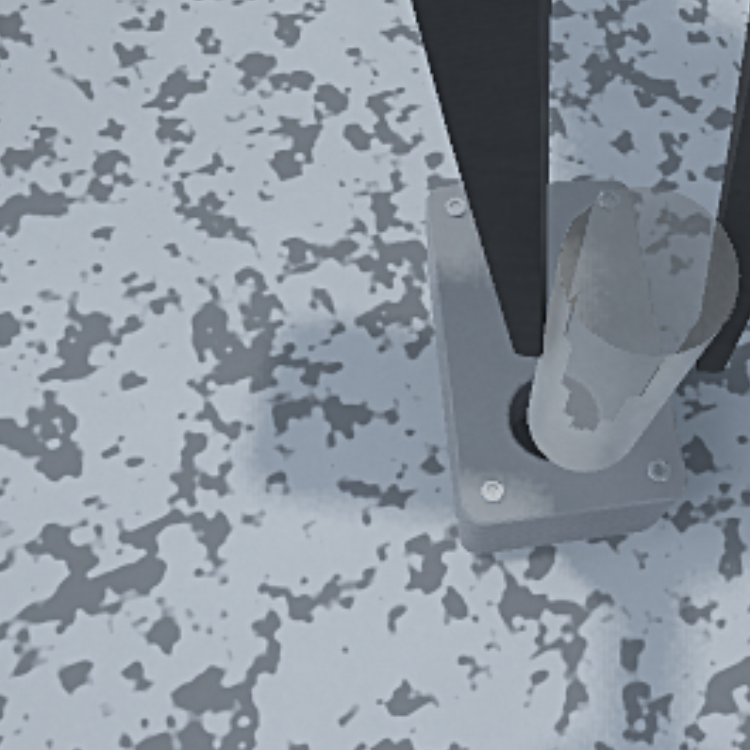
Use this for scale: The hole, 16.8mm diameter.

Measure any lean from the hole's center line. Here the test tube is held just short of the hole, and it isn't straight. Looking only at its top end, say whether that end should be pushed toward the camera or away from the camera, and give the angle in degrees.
Away from the camera, 5°
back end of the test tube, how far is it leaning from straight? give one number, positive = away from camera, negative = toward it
-5°
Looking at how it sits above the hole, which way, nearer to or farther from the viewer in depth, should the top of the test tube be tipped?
Away from the viewer
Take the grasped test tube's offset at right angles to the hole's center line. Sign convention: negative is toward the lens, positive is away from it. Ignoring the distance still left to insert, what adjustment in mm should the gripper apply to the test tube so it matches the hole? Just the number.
13.4
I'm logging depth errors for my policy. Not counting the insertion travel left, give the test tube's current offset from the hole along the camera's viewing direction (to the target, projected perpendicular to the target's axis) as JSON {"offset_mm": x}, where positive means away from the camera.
{"offset_mm": -13.4}
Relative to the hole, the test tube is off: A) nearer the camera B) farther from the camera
A
